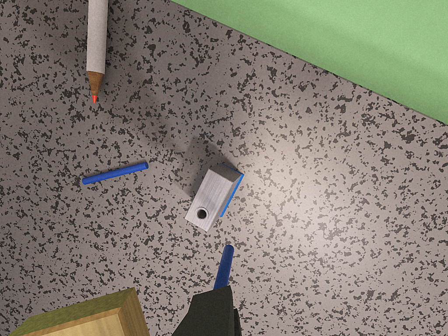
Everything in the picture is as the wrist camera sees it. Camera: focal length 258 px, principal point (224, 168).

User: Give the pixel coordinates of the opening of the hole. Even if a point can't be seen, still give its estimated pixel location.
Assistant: (201, 214)
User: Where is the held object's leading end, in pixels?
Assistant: (229, 249)
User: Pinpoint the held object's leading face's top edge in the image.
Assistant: (228, 244)
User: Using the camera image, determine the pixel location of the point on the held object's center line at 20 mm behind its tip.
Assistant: (225, 264)
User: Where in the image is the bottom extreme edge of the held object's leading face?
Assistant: (229, 254)
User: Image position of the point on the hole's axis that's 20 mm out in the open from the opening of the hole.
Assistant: (194, 221)
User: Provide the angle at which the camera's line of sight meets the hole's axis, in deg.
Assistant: 24.6
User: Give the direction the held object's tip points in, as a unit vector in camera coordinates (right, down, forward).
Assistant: [0.14, -0.22, 0.97]
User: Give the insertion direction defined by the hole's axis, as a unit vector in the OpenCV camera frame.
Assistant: [0.22, -0.12, 0.97]
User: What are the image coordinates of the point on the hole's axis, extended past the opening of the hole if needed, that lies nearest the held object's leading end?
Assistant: (188, 227)
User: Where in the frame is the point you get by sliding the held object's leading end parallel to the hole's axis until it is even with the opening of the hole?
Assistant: (236, 233)
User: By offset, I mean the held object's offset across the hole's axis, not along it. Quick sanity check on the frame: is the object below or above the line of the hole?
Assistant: Below
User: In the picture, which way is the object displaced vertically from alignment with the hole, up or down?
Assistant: Down
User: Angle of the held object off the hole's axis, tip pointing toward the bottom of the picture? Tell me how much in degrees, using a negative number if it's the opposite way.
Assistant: -5.7
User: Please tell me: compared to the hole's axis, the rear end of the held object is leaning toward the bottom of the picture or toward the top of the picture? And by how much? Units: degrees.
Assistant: 5.7 degrees down
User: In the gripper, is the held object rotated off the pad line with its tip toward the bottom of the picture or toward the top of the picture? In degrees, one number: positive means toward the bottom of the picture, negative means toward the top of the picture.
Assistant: -6.8
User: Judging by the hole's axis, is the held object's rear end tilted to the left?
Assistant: no
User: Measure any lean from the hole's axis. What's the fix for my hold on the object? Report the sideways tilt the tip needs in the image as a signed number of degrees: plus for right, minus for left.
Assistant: 4.8°
